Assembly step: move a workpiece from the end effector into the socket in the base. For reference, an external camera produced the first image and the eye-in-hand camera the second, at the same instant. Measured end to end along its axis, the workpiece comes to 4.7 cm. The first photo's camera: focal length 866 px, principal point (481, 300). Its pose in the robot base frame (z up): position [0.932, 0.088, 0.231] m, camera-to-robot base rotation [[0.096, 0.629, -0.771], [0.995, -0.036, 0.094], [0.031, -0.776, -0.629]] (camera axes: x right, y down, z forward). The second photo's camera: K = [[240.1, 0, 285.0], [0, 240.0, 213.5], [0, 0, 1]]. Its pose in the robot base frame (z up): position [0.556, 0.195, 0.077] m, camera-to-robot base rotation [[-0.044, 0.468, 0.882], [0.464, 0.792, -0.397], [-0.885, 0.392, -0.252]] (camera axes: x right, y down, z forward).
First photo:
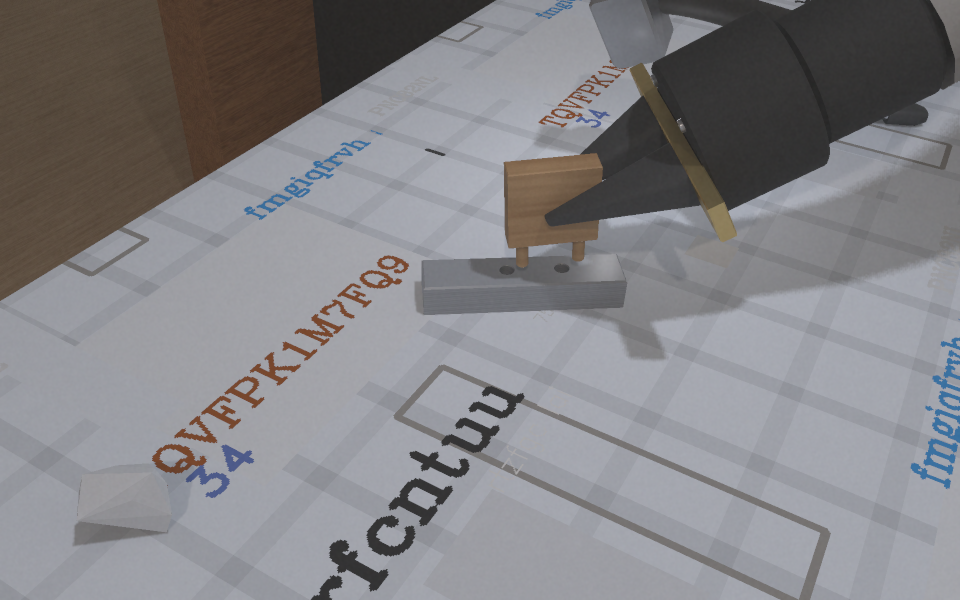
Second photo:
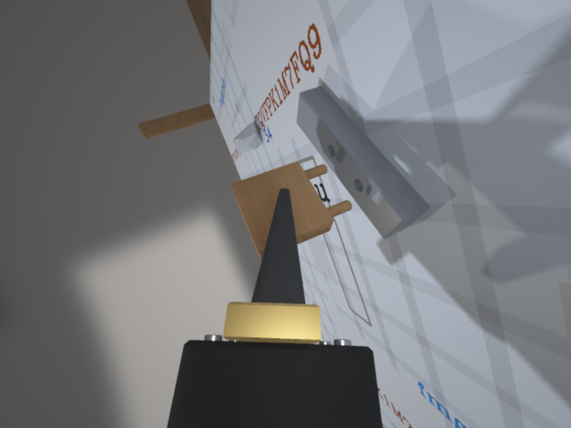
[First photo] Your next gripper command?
Swing the workpiece's tail end 3° right and 3° away from the camera, pivoting on its tip. Move the workpiece 6 mm left and 3 mm away from the camera. Then guide it straight in.
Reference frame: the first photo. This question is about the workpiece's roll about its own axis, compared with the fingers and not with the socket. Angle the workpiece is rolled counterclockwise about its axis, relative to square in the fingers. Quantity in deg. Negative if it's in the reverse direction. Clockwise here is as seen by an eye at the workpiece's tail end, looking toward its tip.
0
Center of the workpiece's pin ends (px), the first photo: (550, 261)
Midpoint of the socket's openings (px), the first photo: (534, 268)
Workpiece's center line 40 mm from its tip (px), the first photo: (552, 179)
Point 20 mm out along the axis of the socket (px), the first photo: (537, 229)
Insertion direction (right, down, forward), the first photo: [-0.03, 0.78, 0.63]
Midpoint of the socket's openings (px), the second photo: (343, 167)
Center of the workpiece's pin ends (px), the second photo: (337, 185)
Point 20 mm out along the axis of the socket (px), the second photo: (308, 182)
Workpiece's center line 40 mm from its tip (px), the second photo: (259, 215)
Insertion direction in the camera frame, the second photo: [0.88, -0.39, 0.25]
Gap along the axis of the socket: 7 mm
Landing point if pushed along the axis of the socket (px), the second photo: (348, 180)
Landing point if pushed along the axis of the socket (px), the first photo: (548, 274)
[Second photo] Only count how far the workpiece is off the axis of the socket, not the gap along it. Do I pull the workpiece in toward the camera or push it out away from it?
Pull it in toward the camera, 1 mm.
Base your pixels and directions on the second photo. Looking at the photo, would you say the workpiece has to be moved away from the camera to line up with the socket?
No
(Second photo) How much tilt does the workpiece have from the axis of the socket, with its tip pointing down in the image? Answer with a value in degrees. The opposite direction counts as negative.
2
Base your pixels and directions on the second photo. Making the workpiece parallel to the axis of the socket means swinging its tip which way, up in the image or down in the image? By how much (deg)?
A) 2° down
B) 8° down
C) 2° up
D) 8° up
C
